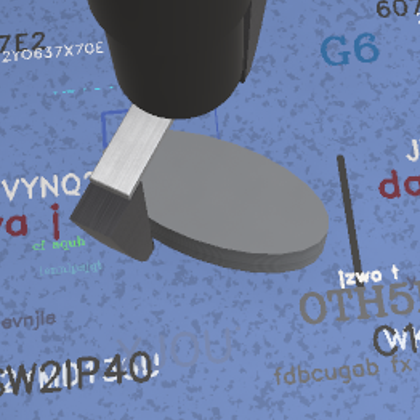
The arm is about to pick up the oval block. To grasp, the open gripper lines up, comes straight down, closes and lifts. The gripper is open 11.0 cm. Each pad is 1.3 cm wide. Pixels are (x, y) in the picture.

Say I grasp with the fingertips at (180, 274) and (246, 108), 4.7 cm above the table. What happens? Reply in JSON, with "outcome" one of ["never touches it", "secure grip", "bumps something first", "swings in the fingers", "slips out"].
{"outcome": "never touches it"}
